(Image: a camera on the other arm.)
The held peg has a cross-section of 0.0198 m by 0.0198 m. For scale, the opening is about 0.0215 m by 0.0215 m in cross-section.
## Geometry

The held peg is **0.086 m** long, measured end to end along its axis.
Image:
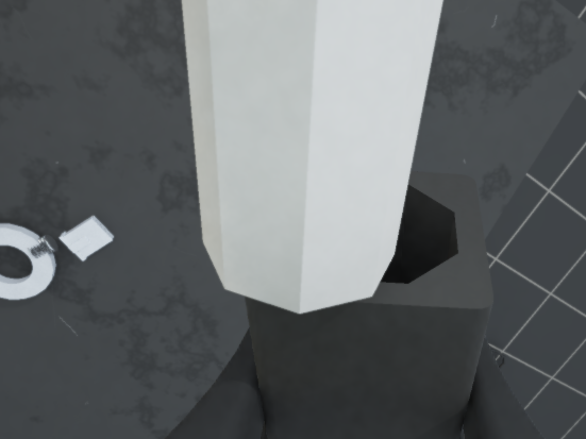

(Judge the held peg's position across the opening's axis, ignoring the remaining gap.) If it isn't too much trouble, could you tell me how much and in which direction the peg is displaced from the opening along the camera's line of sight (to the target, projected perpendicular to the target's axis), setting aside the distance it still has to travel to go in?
8.6 mm toward the camera
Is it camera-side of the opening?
Yes.
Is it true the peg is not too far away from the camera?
Yes
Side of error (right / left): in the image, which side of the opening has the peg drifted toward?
Left
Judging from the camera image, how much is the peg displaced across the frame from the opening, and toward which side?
8.7 mm toward the left
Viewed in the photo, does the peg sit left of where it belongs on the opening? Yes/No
Yes
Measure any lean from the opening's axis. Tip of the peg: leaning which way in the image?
Left
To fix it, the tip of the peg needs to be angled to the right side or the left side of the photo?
It needs to be angled to the right side.
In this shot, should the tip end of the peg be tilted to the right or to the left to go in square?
It should be tilted to the right.
